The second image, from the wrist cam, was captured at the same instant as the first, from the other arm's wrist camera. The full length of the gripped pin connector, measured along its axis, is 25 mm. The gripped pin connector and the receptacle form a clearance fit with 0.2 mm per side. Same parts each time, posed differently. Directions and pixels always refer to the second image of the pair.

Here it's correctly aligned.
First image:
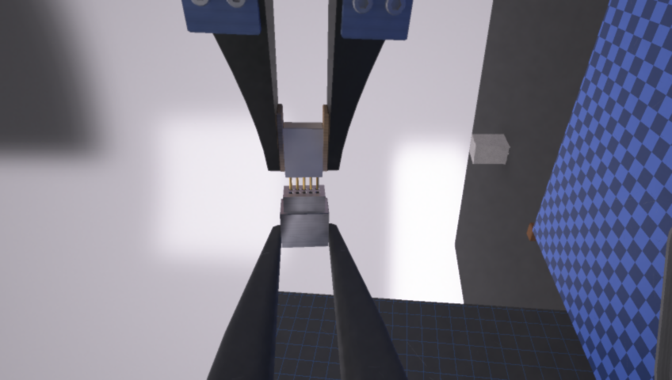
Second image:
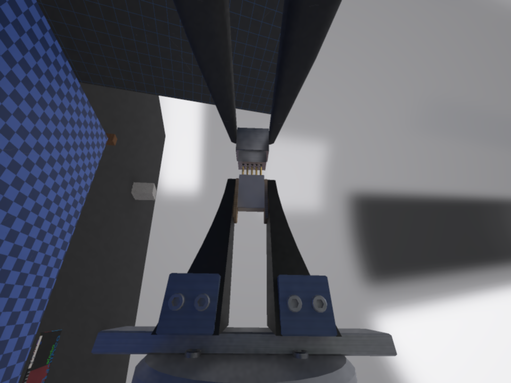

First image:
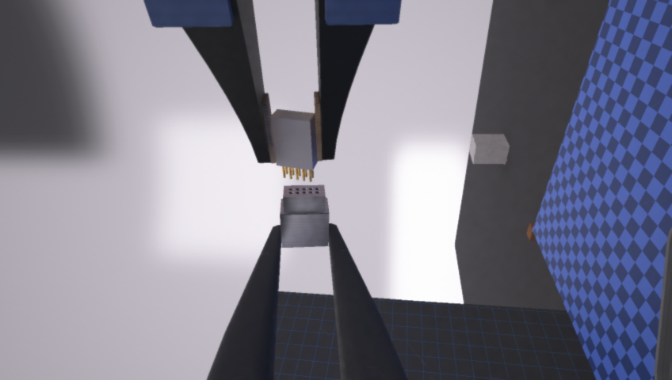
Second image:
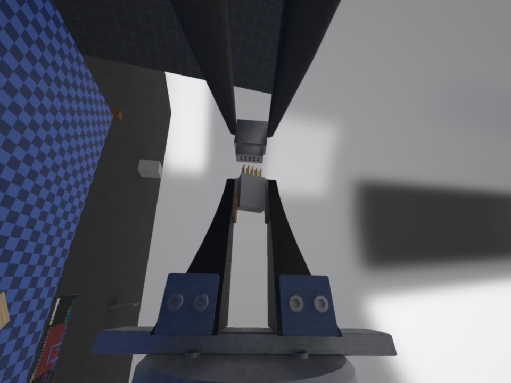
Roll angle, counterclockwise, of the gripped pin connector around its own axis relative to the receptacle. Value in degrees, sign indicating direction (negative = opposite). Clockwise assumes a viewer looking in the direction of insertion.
-19
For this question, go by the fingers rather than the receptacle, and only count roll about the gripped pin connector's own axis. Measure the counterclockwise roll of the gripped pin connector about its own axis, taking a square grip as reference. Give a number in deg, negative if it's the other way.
-19
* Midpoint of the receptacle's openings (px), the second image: (249, 159)
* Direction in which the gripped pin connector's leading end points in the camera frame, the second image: [0.01, -0.90, 0.44]

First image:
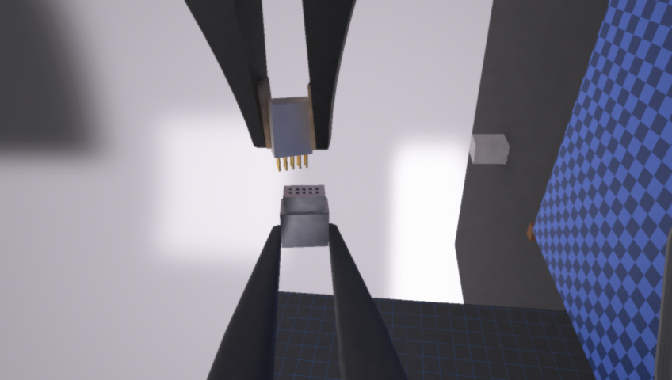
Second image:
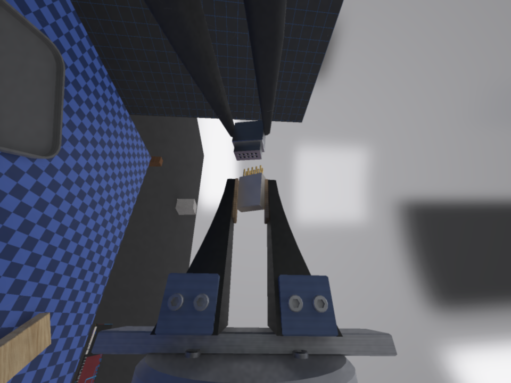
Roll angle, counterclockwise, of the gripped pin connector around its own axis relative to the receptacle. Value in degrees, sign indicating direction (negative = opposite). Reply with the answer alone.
+15
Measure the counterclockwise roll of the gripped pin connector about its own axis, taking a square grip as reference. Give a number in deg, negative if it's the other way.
+26
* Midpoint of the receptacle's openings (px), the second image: (247, 155)
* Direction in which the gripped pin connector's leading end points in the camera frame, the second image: [0.06, -0.87, 0.49]

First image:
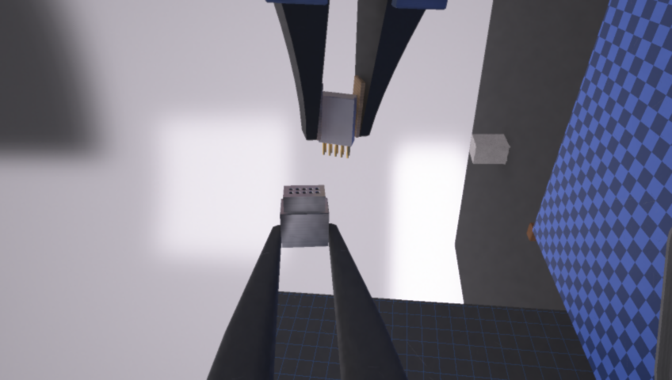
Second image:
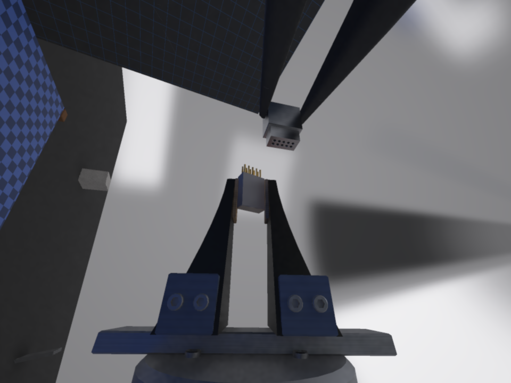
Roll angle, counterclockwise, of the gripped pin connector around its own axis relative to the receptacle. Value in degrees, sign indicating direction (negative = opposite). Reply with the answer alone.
-19
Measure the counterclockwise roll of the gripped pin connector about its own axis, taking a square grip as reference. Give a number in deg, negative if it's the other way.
-30
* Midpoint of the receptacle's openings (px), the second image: (282, 143)
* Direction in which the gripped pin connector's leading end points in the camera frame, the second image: [0.00, -0.89, 0.45]

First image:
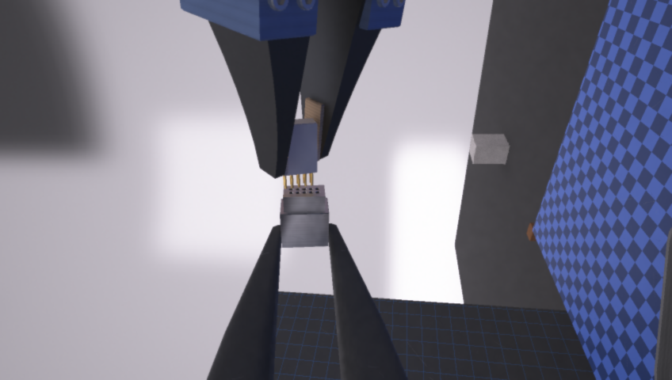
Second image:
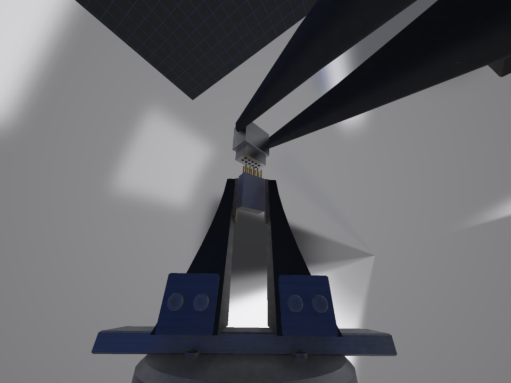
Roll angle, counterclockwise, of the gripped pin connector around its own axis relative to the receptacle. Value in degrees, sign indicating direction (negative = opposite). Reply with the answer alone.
+11
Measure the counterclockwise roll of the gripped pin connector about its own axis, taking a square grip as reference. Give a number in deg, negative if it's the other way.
-31
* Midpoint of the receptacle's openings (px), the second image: (250, 162)
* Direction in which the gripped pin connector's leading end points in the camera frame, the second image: [0.04, -0.91, 0.40]
